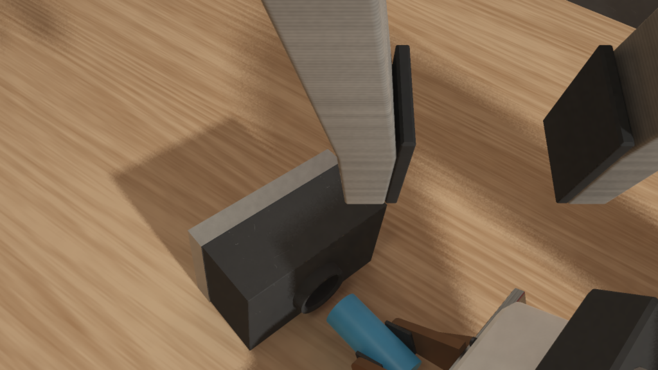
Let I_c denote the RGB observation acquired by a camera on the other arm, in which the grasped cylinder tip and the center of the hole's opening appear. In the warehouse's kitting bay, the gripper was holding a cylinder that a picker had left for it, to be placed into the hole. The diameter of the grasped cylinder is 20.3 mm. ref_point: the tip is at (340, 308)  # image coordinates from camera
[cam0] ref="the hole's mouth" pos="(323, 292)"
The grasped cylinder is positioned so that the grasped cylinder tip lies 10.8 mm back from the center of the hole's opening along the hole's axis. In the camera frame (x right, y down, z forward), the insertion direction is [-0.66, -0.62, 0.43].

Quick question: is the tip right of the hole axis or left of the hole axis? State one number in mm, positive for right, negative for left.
+1.1
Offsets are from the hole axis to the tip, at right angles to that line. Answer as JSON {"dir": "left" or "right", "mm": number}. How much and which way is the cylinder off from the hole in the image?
{"dir": "right", "mm": 1.1}
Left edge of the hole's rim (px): (307, 308)
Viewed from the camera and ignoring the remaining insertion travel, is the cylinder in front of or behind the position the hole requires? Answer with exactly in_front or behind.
behind
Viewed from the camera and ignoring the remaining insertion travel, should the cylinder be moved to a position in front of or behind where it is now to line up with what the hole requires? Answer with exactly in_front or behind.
in_front
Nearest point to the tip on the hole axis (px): (337, 307)
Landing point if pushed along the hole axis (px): (327, 293)
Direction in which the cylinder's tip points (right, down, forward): [-0.67, -0.60, 0.42]
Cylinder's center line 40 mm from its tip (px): (395, 364)
